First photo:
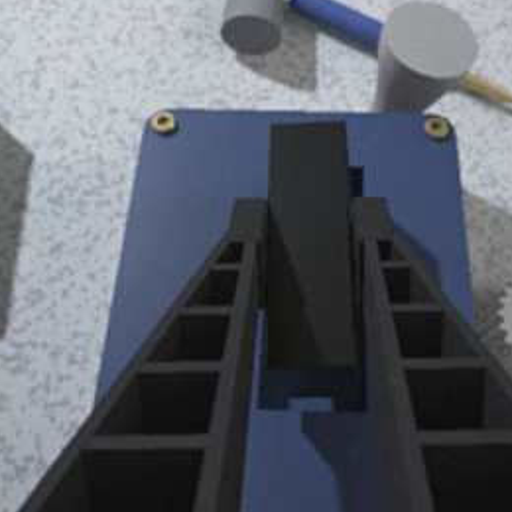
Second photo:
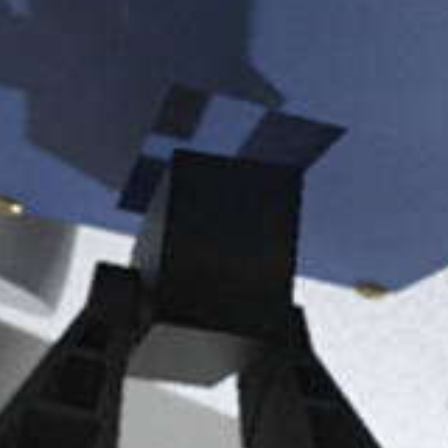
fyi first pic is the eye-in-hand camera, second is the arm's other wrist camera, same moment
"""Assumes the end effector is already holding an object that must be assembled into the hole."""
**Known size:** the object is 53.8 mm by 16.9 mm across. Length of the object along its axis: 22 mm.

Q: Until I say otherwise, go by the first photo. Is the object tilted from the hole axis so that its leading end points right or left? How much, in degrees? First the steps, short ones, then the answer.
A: Leading end at (316, 274)
20 mm back along its center line: (309, 237)
If it were straight, that would be at (317, 237)
The difference has a component of 7.4 px left
At about 4.91 px/mm, that's 7.4 / 4.91 = 1.5 mm
Its back end leans asin(1.5 / 20) = 4° that way, so its leading end points right
Final answer: 4 deg right

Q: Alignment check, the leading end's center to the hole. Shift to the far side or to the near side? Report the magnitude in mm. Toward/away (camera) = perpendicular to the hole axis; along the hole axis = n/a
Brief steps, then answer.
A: The first photo: leading end at (316, 274), hole at (315, 276)
The second photo: leading end at (204, 212), hole at (212, 175)
Let g be the gap along the axis, d the offset away from the first photo's camera, and s the offset to the right in the first photo
s ≈ 0.4 mm
In the first photo it looks 0.4 mm out along the axis: 0.37 g + 0.93 d = 0.4
In the second photo it looks 5.7 mm out along the axis: 0.94 g + 0.33 d - 0.04 s = 5.7
Solving: g = 6.9 mm, d = -2.3 mm
Final answer: 2.3 mm to the far side

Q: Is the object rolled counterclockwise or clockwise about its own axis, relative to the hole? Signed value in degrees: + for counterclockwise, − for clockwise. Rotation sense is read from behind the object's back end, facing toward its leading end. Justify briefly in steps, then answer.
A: Across its leading end, its midline runs from (281, 276) to (352, 273)
Matched to the hole, that would run from (281, 274) to (352, 274)
So it's rolled about 2° counterclockwise
Final answer: 2

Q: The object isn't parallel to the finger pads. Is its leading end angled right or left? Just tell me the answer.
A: right

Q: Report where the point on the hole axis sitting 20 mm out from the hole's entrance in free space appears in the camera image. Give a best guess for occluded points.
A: (315, 240)

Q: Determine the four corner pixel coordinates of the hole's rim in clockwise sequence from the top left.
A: (272, 164), (363, 166), (367, 412), (256, 409)

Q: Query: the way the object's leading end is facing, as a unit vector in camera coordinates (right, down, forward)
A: [0.08, 0.56, 0.83]

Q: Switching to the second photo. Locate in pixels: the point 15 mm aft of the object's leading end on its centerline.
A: (193, 311)

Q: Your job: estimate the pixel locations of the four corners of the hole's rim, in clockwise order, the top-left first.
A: (172, 83), (349, 128), (240, 238), (114, 208)

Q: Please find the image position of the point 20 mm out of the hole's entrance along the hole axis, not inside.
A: (188, 300)

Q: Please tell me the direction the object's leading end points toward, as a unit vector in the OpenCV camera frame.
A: [0.11, -0.94, 0.32]

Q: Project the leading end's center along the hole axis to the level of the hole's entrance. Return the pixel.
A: (213, 170)

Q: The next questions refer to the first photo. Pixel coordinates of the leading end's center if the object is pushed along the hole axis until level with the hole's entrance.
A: (316, 285)

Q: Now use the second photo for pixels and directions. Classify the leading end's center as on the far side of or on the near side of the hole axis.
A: near side
